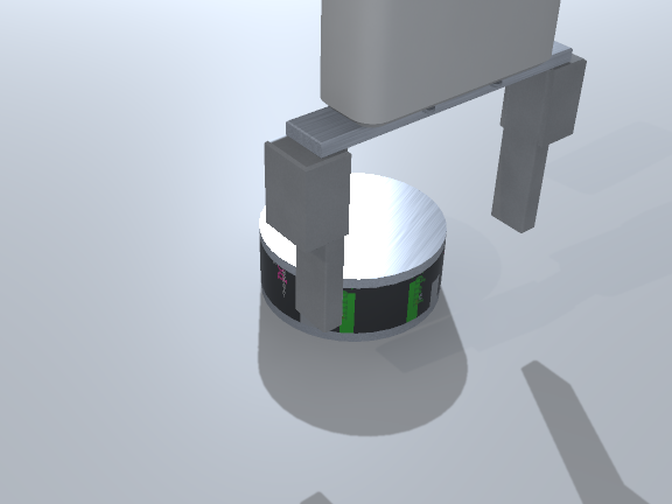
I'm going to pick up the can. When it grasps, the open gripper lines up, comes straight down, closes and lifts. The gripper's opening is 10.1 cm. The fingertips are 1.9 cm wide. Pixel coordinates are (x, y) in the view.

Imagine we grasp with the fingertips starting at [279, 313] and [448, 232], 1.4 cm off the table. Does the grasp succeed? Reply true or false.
true
